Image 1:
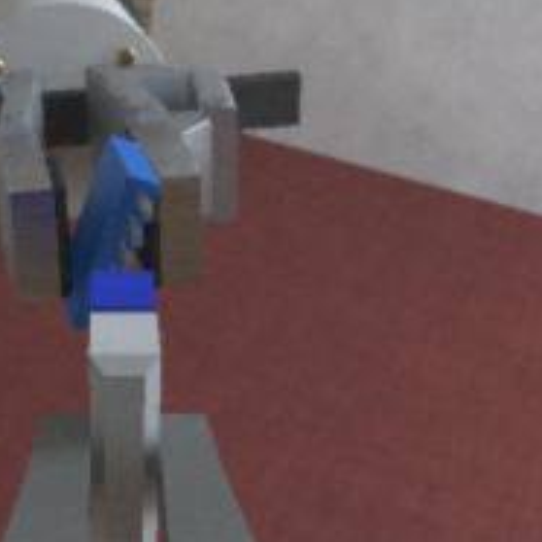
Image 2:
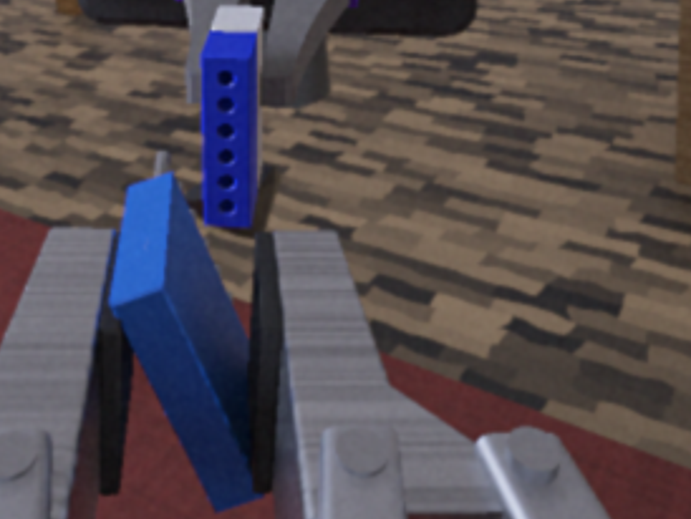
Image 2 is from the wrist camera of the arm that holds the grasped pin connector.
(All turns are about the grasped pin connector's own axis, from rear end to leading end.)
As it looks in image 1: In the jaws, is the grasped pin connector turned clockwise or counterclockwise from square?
clockwise
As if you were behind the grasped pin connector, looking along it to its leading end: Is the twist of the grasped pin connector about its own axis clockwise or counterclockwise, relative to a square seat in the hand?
counterclockwise
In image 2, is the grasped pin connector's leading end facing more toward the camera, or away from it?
away
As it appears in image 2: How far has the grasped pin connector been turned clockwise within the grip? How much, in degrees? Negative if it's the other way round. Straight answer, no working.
-23
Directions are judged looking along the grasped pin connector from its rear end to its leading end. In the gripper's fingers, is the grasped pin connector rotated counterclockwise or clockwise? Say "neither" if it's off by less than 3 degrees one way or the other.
counterclockwise
